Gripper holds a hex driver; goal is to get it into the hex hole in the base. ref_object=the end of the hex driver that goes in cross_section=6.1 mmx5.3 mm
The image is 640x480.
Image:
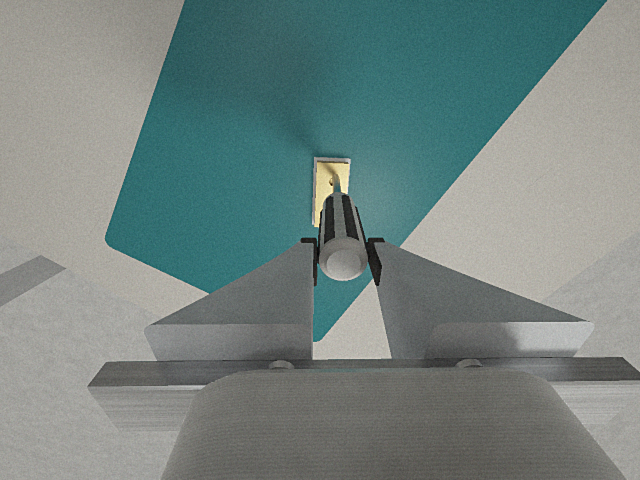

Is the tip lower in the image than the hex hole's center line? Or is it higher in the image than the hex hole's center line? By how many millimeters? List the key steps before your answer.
Tip at (335, 177), hex hole at (333, 182)
Gap along the axis ≈ 5.2 mm
Pushed straight in, it lands at (335, 175)
Its miss has a component of 6.2 px toward the top of the picture
Scale that way ≈ 1.19 px/mm
Offset = 6.2 / 1.19 = 5.2 mm
Final answer: higher, 5.2 mm
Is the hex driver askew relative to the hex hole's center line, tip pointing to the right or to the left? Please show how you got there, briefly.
Tip at (335, 177)
50 mm back along its center line: (337, 195)
If it were straight, that would be at (341, 191)
The difference has a component of 3.7 px to the left
At about 1.53 px/mm, that's 3.7 / 1.53 = 2.4 mm
Its back end leans asin(2.4 / 50) = 3° that way, so its tip points to the right
Final answer: right
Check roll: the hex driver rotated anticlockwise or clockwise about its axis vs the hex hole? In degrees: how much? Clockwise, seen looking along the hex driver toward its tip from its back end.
Can't tell exactly from this view: somewhere between 25° clockwise and 8° anticlockwise. I'd look again from closer, or from another side.
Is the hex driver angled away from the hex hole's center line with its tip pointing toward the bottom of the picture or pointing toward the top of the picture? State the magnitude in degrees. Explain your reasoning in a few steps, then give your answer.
Tip at (335, 177)
50 mm back along its center line: (337, 195)
If it were straight, that would be at (341, 191)
The difference has a component of 4.1 px toward the bottom of the picture
At about 1.51 px/mm, that's 4.1 / 1.51 = 2.7 mm
Its back end leans asin(2.7 / 50) = 3° that way, so its tip points toward the top of the picture
Final answer: up, 3°
